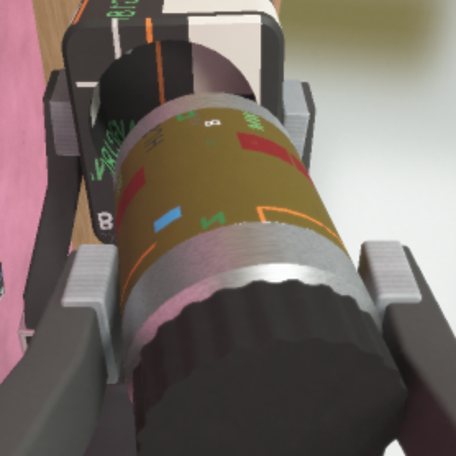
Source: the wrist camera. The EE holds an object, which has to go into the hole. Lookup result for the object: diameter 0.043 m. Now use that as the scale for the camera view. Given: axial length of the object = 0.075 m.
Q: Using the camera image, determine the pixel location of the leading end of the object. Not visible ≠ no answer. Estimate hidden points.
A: [205, 176]
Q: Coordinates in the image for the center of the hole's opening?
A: [174, 127]
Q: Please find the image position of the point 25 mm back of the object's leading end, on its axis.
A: [221, 238]
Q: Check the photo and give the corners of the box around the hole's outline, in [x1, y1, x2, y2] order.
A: [88, 40, 259, 201]
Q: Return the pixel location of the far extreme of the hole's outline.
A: [174, 201]
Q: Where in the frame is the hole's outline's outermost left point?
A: [88, 124]
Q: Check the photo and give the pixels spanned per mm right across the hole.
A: 3.8
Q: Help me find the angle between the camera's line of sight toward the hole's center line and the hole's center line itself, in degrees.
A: 24
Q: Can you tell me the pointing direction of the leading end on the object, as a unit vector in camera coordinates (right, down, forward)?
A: [-0.15, -0.65, 0.75]
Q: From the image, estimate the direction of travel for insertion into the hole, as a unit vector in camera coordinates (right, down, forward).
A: [-0.03, -0.63, 0.78]
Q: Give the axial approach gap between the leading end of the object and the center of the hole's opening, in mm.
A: 24.3
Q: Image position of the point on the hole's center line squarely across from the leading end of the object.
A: [172, 171]
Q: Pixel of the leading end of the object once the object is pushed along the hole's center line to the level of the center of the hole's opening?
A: [204, 132]
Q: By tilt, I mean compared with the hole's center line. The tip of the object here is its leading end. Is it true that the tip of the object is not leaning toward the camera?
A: No
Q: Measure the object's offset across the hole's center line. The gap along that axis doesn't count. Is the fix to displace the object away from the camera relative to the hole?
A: No
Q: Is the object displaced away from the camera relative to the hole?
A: Yes
